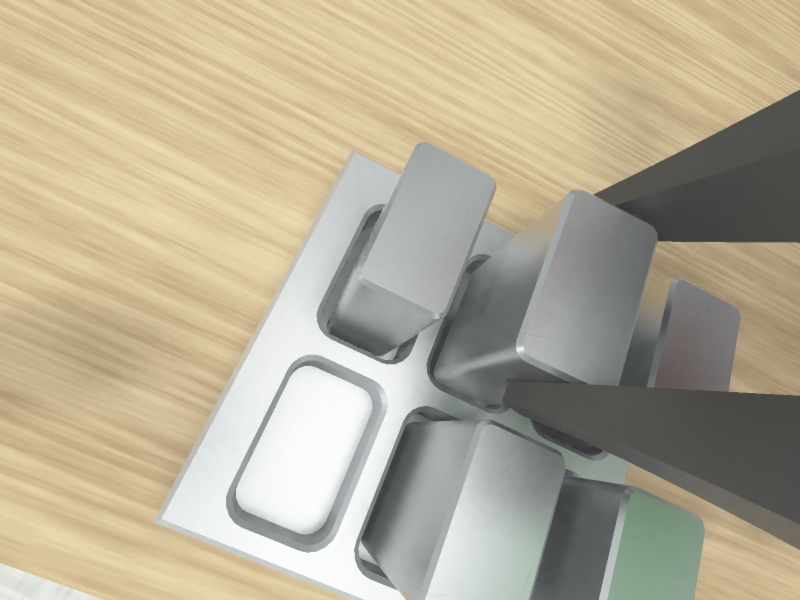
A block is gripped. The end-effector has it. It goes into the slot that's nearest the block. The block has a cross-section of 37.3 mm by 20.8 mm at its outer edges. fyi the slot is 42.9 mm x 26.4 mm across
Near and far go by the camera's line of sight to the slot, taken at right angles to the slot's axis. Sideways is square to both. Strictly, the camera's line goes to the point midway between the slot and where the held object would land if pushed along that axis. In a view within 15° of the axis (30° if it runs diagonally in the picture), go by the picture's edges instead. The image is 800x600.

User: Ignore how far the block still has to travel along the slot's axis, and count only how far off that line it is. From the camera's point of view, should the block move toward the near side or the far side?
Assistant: Toward the far side.
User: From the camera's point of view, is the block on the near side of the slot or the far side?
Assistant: The near side.
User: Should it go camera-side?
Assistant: No.
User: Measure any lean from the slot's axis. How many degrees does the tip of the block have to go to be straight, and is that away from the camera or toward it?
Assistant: 3°, toward the camera
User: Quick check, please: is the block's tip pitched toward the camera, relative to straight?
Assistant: No
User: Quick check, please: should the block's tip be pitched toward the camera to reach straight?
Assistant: Yes
